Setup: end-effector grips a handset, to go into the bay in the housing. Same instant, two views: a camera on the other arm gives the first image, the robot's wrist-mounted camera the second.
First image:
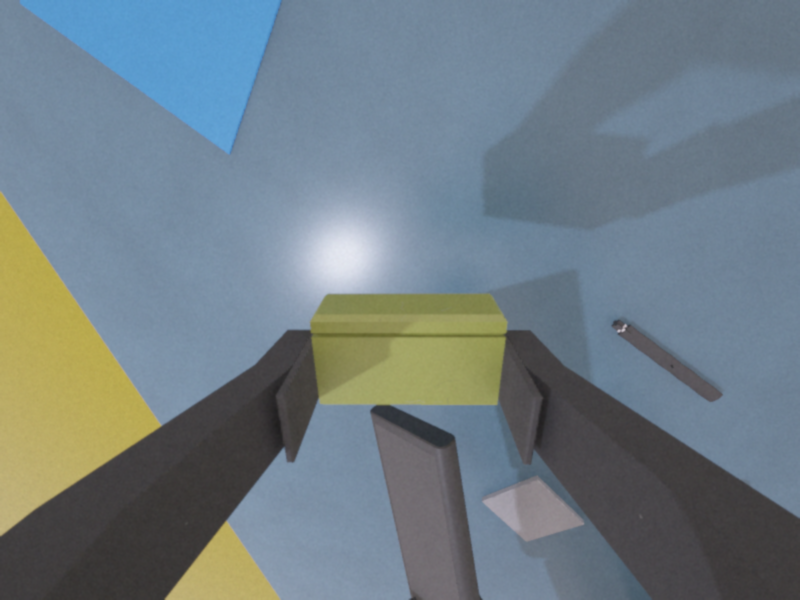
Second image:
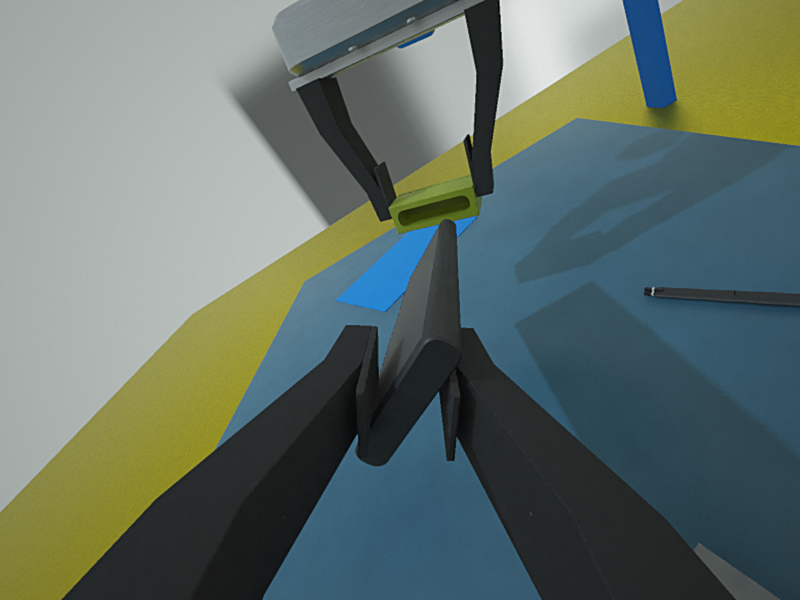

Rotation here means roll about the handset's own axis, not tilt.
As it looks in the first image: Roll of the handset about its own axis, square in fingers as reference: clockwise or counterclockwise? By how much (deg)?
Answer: Counterclockwise, 26.0°
